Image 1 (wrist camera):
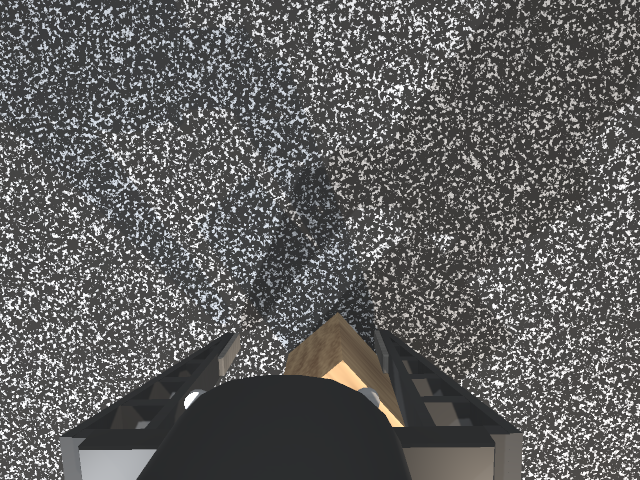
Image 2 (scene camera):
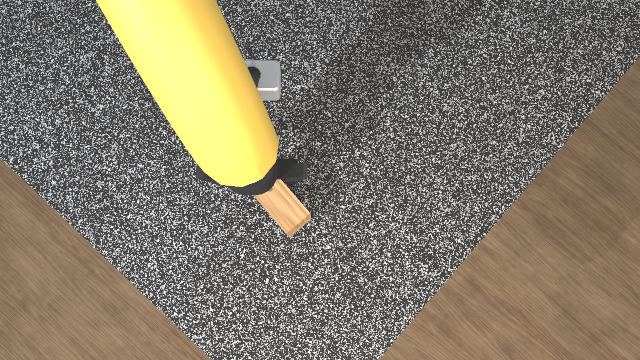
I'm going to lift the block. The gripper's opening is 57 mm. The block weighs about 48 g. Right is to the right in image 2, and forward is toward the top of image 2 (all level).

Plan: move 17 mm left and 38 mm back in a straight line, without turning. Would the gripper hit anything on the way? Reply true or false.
true
